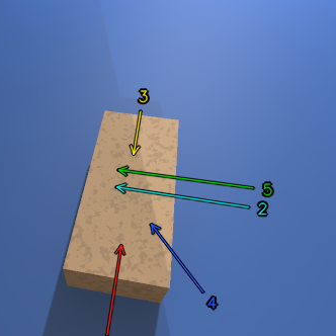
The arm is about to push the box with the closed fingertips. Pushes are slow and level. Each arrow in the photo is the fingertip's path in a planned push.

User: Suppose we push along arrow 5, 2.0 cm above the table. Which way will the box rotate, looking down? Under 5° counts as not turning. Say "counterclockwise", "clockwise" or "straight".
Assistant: counterclockwise
